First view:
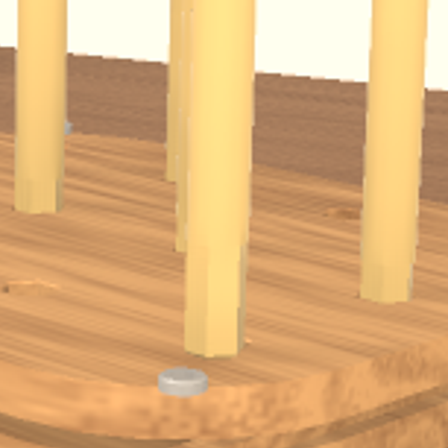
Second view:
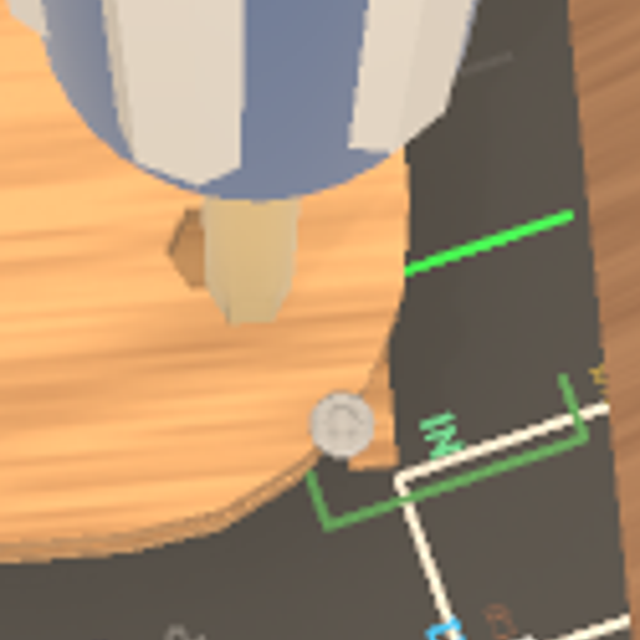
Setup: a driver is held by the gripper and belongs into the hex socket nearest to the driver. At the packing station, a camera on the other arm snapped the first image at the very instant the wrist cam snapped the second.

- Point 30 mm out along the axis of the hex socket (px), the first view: (230, 6)

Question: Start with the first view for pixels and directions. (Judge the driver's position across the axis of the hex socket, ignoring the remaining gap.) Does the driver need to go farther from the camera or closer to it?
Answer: Farther from the camera, by 3.5 mm.
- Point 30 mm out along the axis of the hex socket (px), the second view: (211, 139)

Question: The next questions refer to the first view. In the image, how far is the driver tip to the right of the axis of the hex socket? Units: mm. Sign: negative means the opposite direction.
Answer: -0.4
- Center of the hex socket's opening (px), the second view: (212, 246)
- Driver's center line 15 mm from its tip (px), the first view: (219, 183)

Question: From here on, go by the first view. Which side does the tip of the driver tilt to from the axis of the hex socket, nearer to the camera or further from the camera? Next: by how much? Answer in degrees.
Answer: 0 degrees
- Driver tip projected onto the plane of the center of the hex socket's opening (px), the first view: (214, 353)
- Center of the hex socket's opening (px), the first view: (218, 342)
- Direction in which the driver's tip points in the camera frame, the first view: [-0.04, 0.98, 0.17]

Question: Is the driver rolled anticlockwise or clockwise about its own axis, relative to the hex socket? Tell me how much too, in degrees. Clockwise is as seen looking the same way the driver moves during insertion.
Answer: 3 degrees clockwise

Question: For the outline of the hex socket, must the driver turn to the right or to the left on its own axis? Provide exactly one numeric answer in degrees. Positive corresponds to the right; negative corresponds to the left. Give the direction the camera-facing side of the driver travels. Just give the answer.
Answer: 3
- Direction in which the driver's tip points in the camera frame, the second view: [-0.01, 0.14, 0.99]
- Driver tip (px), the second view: (249, 287)
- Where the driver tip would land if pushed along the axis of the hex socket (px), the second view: (249, 288)
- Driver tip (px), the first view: (214, 352)

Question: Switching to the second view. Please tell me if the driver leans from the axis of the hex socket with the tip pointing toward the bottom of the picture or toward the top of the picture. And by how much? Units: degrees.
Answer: 0 degrees
